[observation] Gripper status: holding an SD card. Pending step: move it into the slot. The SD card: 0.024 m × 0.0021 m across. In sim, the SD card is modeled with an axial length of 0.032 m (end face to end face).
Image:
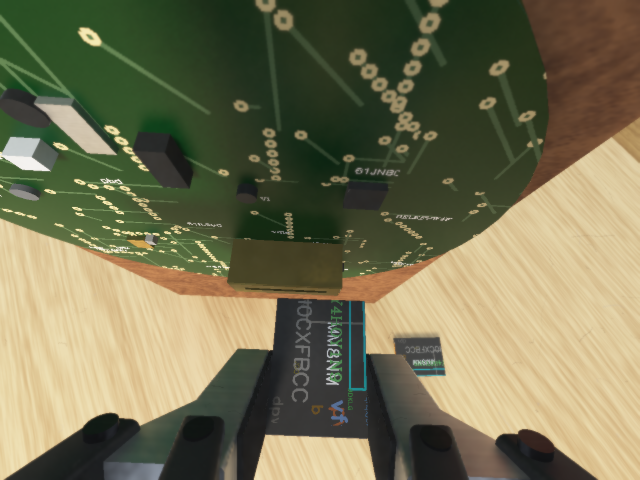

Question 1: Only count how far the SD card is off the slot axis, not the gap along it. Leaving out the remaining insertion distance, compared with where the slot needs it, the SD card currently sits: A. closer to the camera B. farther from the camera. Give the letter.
A

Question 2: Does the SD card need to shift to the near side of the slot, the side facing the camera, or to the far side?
far

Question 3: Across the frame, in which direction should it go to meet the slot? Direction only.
left

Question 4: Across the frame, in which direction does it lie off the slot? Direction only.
right

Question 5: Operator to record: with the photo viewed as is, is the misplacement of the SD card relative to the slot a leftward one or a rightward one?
Rightward
